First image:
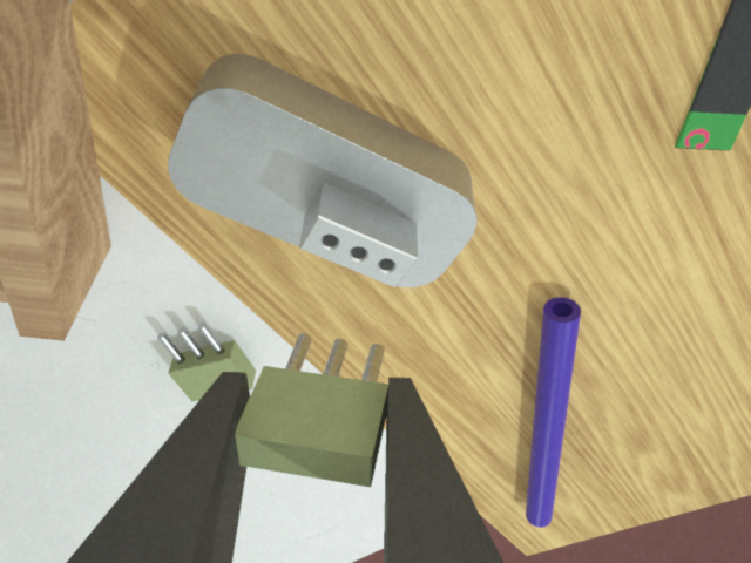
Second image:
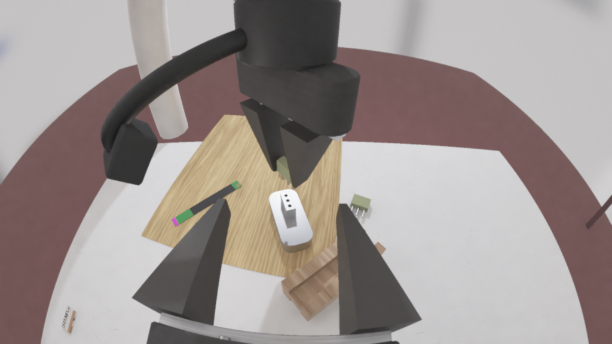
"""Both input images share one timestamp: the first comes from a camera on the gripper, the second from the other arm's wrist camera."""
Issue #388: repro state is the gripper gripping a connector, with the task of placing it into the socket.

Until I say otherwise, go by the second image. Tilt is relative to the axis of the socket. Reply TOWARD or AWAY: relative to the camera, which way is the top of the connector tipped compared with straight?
TOWARD
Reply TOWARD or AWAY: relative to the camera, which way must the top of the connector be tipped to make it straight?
AWAY
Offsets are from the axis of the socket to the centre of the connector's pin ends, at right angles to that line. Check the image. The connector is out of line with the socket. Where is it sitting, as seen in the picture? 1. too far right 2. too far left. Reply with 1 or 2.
1
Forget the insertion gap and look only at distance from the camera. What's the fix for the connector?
Move it away from the camera.
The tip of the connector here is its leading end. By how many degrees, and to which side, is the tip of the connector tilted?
2° to the left
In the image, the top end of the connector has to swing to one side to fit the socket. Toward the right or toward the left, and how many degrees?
Toward the left, 2°
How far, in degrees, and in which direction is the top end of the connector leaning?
2° to the right
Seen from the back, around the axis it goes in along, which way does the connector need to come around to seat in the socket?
Clockwise
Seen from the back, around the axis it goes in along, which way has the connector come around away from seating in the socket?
Counterclockwise
